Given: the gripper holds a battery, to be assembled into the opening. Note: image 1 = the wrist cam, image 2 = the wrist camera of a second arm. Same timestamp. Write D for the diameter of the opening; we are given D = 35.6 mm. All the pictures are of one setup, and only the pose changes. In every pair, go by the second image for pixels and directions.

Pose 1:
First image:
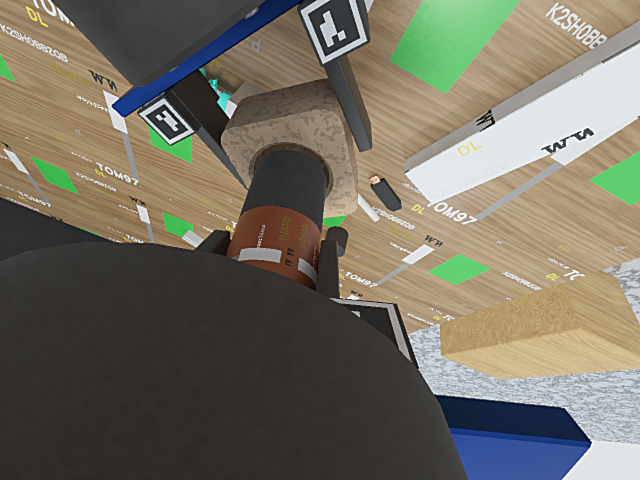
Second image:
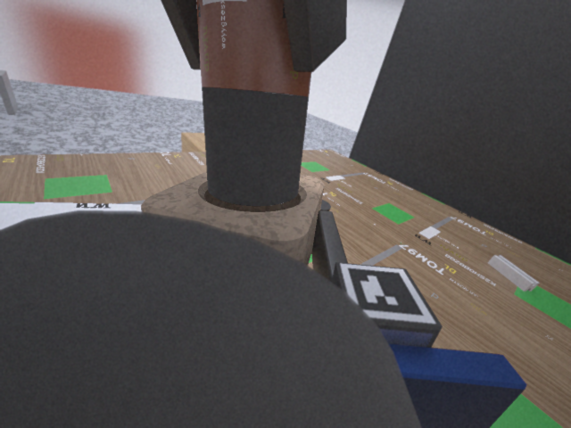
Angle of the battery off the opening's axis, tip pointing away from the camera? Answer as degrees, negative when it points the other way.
0

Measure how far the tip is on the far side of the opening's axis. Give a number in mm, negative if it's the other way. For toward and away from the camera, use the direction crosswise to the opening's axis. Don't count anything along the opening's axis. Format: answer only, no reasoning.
0.0

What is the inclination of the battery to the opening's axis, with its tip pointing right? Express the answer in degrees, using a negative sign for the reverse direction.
0
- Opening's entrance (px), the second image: (254, 189)
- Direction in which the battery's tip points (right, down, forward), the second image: [-0.08, 0.90, 0.42]
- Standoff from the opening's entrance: 0.1 mm

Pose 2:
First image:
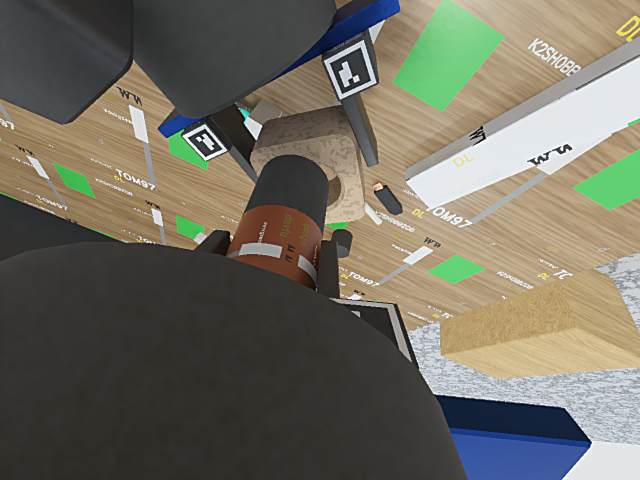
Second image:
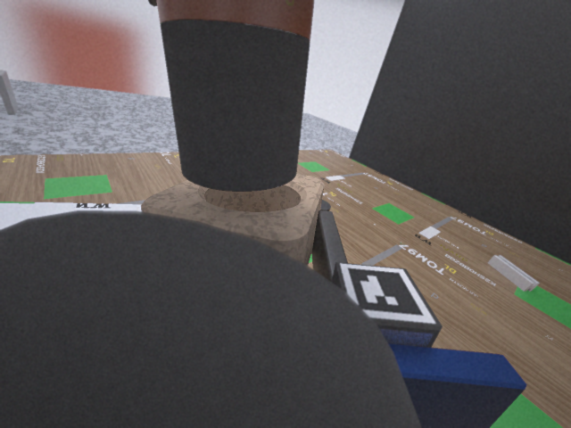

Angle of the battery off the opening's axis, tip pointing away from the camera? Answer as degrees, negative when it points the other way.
4

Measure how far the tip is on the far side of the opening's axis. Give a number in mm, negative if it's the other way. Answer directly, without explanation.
-13.8

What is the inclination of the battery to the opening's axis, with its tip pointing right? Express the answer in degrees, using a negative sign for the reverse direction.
1
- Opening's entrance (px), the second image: (254, 189)
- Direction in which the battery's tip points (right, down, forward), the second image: [-0.07, 0.87, 0.49]
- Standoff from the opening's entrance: 11.2 mm

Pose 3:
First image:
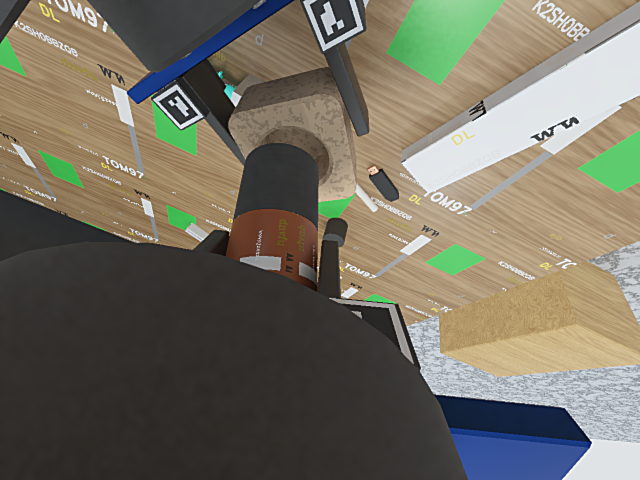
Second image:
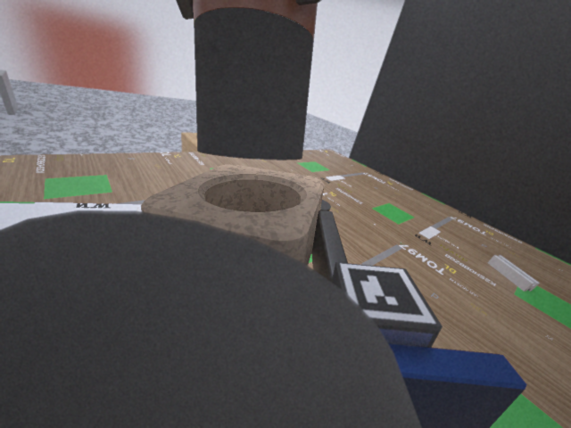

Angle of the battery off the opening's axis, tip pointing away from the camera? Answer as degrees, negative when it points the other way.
-8

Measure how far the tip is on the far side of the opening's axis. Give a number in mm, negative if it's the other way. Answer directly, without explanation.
-6.3

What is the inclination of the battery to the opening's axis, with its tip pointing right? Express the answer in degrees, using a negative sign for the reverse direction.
-1
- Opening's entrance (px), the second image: (254, 189)
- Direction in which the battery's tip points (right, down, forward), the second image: [-0.08, 0.95, 0.29]
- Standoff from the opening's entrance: 14.0 mm

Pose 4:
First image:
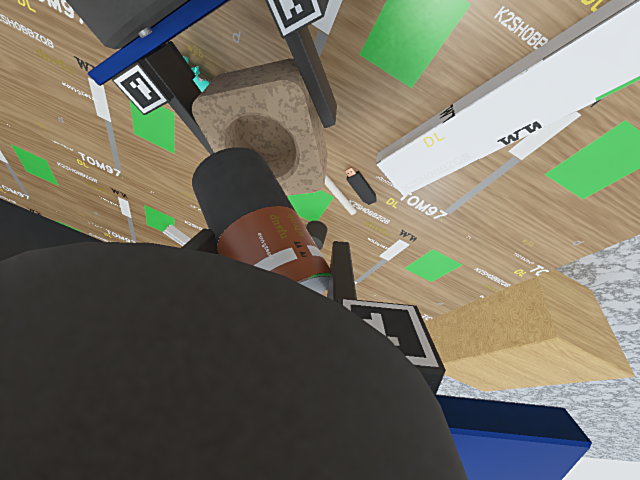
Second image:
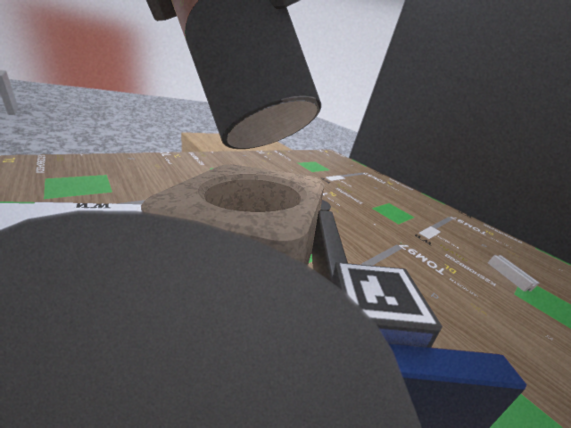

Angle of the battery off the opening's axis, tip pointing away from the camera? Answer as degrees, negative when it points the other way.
-28

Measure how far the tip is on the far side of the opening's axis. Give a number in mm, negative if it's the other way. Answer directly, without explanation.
-4.7

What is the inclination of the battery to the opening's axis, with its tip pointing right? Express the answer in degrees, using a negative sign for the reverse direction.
22
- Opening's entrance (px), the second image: (254, 189)
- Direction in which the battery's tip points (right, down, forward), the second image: [0.34, 0.94, 0.00]
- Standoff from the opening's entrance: 22.7 mm
